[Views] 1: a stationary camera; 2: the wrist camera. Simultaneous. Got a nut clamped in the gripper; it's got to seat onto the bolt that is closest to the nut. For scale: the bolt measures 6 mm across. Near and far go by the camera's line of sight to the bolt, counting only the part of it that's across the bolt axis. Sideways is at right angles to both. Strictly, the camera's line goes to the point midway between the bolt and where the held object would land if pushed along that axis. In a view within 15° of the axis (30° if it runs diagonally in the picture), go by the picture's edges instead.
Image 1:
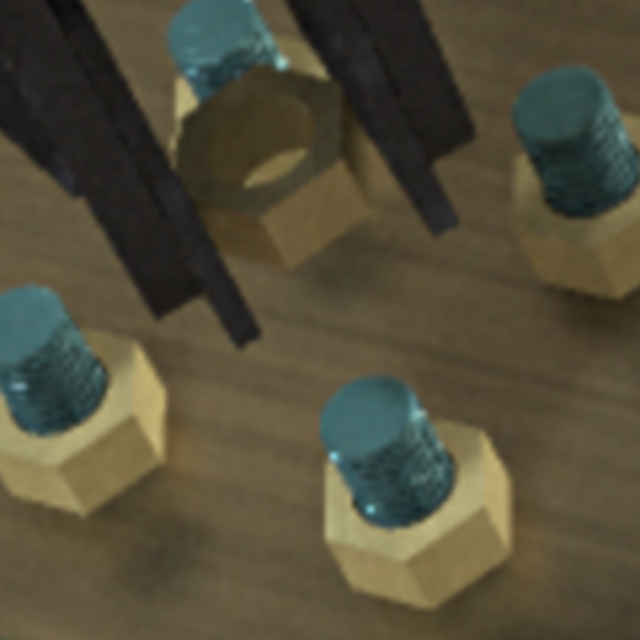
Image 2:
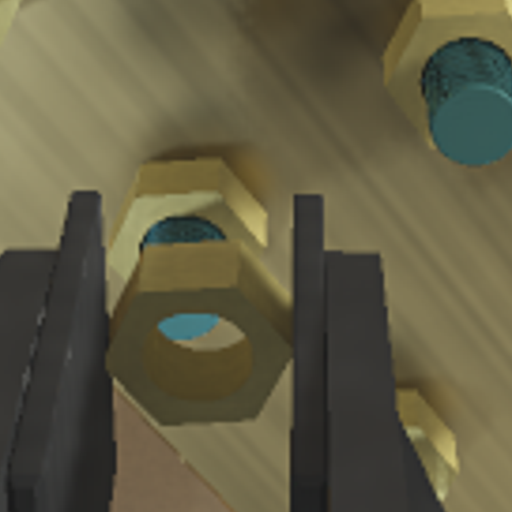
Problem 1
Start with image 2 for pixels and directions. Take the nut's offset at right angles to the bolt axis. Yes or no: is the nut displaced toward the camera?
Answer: Yes
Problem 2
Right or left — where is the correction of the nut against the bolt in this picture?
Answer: Left
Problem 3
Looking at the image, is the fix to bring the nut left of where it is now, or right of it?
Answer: The fix is to bring it left.
